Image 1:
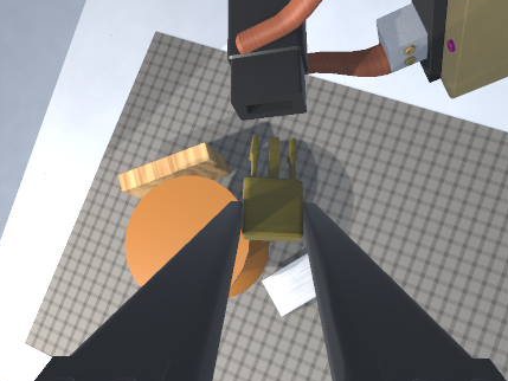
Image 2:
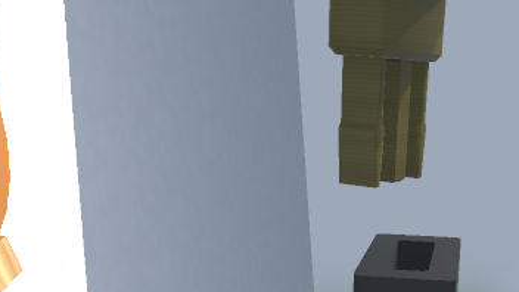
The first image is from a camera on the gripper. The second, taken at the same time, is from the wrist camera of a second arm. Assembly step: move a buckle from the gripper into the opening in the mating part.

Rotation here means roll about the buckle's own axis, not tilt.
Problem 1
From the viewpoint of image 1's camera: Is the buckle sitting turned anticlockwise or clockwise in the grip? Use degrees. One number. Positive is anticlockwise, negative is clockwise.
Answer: -7.6
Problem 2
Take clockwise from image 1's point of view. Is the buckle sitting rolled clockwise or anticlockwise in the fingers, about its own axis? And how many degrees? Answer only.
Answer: 7.6° clockwise
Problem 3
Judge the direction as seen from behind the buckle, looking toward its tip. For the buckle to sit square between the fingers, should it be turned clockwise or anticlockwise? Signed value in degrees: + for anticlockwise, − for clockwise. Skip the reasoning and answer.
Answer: +7.6
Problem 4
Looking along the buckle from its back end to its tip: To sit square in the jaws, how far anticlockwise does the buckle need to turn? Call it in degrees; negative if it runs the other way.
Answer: +7.6
